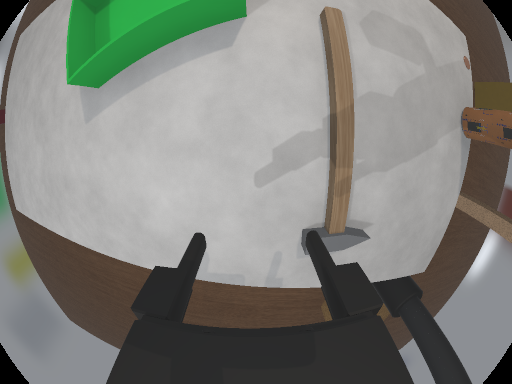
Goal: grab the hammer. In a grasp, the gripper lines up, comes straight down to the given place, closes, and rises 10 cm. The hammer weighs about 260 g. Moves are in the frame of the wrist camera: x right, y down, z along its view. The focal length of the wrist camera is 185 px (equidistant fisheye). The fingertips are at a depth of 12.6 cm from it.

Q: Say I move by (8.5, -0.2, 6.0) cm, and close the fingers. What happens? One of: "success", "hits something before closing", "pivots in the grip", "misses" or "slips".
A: success

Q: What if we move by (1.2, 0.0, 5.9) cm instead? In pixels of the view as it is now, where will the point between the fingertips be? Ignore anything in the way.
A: (268, 225)

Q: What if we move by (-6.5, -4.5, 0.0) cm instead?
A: (168, 176)

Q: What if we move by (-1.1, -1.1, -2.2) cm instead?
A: (236, 232)

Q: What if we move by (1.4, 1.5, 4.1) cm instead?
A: (271, 244)

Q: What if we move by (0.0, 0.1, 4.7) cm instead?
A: (255, 229)

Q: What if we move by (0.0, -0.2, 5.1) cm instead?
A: (255, 224)

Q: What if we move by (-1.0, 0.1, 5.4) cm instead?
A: (246, 227)
